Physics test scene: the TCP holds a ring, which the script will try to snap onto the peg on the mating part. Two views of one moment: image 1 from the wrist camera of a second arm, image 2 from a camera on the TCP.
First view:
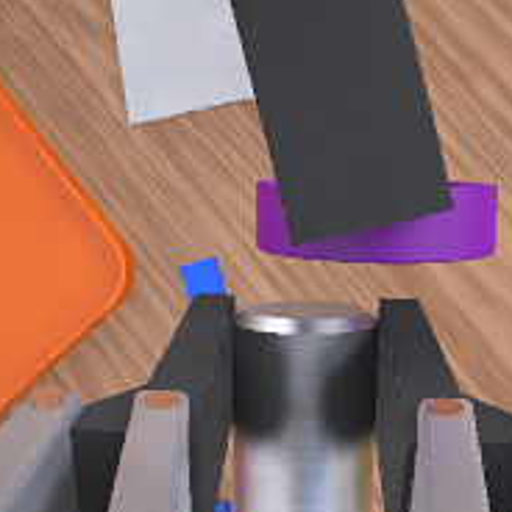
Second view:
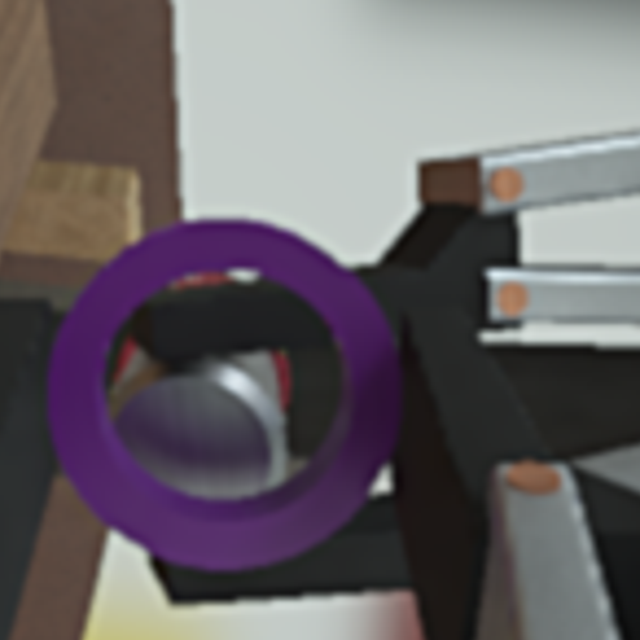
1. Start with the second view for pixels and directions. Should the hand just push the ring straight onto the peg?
No. Tilt the ring's rear end 2° left, pivoting on its leading end. Move the ring 4.6 mm left and 11.9 mm down in the image. Then slide it straight on.
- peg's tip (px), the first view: (305, 309)
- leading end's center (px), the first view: (375, 247)
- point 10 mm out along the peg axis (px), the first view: (306, 251)
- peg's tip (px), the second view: (188, 458)
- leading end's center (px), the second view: (223, 382)
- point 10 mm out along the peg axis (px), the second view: (184, 476)
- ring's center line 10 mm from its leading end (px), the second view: (225, 397)
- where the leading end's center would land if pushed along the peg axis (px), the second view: (224, 367)
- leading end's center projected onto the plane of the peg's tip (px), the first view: (374, 314)
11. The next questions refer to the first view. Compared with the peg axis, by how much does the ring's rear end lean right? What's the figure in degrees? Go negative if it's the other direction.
0
